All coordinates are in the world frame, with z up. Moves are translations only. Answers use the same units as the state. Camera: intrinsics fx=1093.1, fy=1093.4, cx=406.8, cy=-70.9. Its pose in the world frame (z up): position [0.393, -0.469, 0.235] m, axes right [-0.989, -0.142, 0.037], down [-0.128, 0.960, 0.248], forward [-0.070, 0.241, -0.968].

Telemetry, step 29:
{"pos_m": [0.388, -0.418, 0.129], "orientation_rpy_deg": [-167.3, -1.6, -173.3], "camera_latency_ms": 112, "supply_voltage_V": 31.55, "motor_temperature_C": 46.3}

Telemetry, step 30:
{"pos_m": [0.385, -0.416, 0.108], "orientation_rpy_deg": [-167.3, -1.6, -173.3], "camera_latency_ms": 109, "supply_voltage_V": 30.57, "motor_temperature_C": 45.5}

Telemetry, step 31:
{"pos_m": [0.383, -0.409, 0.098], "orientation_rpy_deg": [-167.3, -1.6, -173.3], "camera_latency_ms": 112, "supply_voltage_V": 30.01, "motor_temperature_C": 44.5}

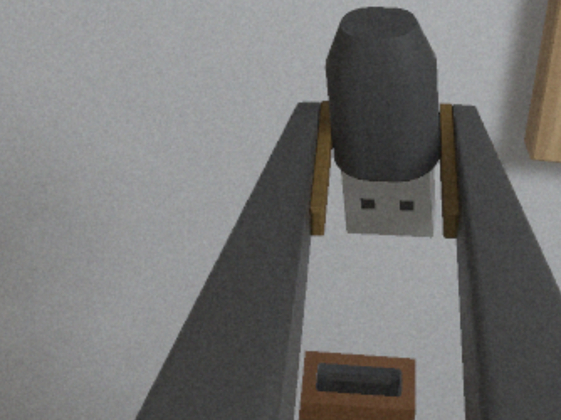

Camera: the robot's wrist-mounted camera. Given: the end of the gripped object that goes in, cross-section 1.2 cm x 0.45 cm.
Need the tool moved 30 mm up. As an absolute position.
[0.383, -0.409, 0.128]
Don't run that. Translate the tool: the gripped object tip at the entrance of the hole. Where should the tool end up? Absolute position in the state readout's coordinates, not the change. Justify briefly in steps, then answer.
Now at [0.383, -0.409, 0.098]
Move by [0.001, 0.027, -0.003]
x: 0.383 + 0.001 = 0.384
y: -0.409 + 0.027 = -0.382
z: 0.098 - 0.003 = 0.095
=> [0.384, -0.382, 0.095]
